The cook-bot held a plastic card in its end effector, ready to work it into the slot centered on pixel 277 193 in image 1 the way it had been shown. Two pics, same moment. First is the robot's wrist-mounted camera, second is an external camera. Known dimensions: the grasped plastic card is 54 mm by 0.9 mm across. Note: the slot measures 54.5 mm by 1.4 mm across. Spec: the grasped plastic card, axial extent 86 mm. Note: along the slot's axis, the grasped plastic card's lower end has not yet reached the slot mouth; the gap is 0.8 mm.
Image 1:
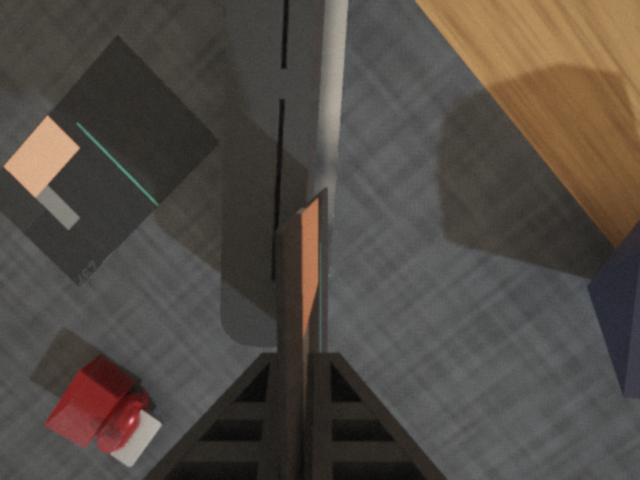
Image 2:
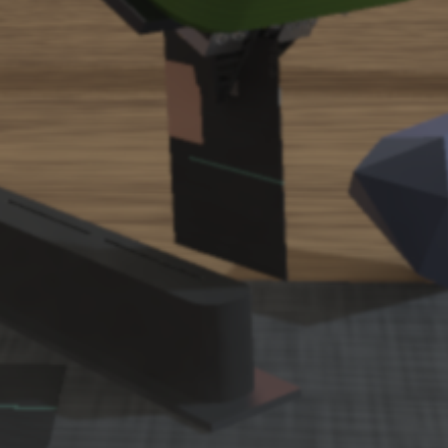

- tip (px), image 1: [326, 276]
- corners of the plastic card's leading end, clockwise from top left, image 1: [325, 191], [328, 191], [327, 355], [324, 355]
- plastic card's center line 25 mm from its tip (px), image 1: [321, 302]
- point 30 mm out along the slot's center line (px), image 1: [256, 202]
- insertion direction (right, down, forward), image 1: [0.06, -0.17, 0.98]
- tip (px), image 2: [228, 262]
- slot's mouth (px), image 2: [150, 257]
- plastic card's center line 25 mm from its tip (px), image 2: [225, 195]
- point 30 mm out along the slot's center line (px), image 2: [146, 179]
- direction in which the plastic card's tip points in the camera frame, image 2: [0.08, 0.98, 0.17]
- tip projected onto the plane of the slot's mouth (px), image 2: [229, 264]
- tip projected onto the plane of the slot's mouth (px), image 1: [326, 275]

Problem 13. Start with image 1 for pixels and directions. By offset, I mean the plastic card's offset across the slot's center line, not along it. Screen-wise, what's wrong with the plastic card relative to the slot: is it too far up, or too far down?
It's too far down on the screen.

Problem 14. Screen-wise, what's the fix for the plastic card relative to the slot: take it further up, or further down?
Take it further up on the screen.

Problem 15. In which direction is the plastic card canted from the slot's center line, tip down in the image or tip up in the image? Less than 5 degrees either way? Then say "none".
none

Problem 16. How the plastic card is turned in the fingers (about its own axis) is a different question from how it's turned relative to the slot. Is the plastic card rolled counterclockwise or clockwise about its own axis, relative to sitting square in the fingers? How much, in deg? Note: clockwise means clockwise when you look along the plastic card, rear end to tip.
0 degrees

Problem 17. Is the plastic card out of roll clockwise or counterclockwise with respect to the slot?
counterclockwise
